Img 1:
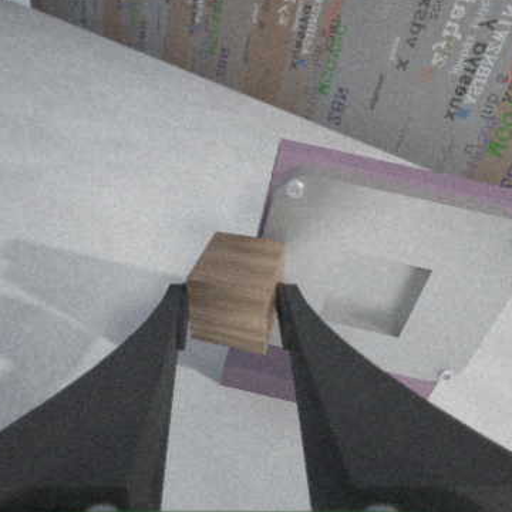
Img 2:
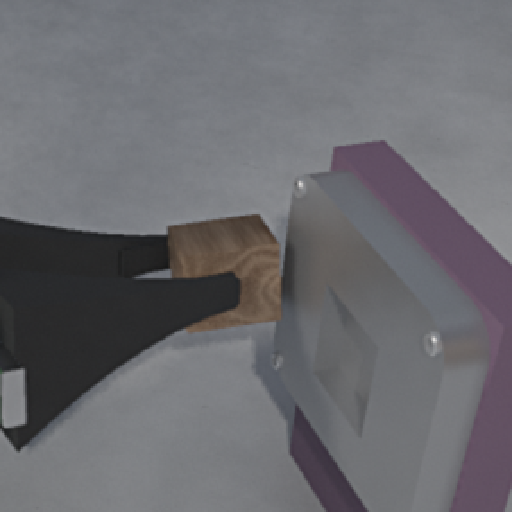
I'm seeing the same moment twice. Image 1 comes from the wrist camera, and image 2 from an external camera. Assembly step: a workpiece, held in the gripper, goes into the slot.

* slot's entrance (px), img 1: (372, 295)
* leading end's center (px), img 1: (250, 265)
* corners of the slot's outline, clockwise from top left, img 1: (342, 249), (432, 270), (398, 337), (317, 319)
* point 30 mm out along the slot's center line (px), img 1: (387, 356)
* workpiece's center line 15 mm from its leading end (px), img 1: (238, 291)
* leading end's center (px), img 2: (270, 265)
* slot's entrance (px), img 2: (343, 360)
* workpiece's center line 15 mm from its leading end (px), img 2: (220, 272)
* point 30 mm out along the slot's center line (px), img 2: (239, 379)
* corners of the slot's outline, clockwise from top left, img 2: (326, 282), (378, 348), (360, 439), (312, 371)
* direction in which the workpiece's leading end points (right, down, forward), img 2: [0.99, -0.15, 0.09]
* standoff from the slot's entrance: 2.7 mm
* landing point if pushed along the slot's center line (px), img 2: (279, 264)
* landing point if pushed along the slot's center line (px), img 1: (250, 261)
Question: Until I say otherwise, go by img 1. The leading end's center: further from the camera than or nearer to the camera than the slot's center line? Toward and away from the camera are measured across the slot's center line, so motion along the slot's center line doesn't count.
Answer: nearer
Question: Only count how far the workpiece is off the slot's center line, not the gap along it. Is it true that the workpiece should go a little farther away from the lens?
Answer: Yes
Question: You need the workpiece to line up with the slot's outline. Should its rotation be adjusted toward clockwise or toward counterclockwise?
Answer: It should be adjusted toward clockwise.
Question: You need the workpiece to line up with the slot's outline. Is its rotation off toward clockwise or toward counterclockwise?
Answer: It's off toward counterclockwise.
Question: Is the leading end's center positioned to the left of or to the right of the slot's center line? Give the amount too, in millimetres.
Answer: 41.1 mm left
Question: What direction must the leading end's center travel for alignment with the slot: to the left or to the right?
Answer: right
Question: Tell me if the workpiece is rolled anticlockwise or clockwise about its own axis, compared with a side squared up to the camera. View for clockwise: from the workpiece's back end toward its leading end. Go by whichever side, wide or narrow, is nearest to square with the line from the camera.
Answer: anticlockwise
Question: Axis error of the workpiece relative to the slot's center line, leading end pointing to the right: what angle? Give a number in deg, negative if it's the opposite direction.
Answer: 10
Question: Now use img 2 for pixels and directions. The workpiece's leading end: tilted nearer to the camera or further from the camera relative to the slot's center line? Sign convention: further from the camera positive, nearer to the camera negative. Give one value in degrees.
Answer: -10
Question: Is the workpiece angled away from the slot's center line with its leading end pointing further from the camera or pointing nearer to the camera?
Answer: nearer
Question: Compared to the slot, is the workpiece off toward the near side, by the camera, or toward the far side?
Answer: Toward the far side, 33.0 mm.
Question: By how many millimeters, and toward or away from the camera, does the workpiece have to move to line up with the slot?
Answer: 33.0 mm toward the camera.
